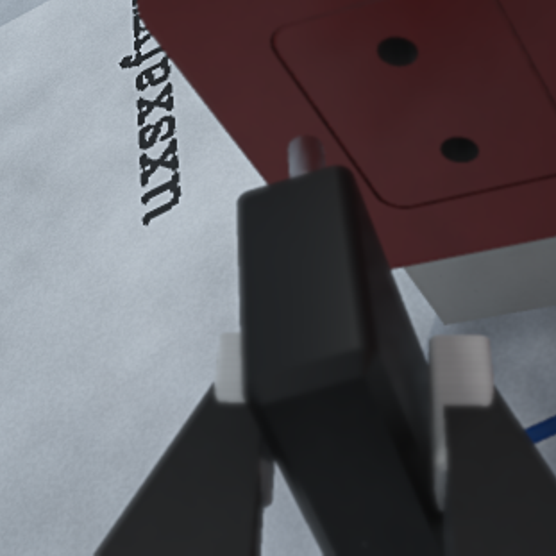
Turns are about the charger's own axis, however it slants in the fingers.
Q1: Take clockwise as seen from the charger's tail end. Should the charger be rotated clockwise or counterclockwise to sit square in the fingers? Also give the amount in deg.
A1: 17° clockwise
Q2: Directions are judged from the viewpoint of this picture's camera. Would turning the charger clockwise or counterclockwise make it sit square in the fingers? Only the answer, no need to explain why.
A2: clockwise
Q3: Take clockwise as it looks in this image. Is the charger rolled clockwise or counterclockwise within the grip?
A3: counterclockwise
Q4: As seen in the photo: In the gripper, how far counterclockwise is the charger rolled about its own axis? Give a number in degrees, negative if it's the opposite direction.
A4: 17
